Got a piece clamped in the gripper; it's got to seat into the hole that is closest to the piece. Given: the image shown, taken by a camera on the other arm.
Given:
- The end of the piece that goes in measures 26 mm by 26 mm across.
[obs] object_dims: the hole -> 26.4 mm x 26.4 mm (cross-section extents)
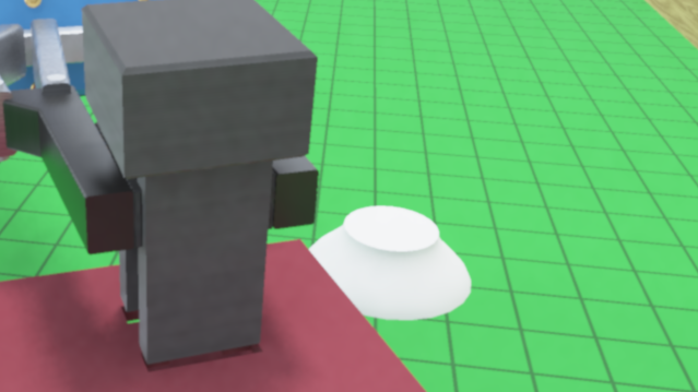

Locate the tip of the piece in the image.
(187, 318)

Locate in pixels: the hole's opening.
(189, 328)

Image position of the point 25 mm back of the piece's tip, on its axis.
(189, 226)

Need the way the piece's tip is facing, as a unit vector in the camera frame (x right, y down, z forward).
[-0.03, 0.86, 0.51]

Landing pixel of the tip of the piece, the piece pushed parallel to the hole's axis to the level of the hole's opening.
(187, 325)

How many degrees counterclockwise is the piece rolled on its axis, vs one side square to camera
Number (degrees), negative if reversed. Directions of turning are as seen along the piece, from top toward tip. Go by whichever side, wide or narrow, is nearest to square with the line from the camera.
17

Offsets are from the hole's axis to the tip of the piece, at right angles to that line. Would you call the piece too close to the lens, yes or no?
No

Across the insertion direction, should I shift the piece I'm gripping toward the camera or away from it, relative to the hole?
I should shift it toward the camera.

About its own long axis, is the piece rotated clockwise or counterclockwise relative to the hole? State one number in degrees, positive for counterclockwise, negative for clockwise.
0

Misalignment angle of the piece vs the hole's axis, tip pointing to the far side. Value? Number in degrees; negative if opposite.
4

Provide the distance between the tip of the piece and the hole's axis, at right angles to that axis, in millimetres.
1.1
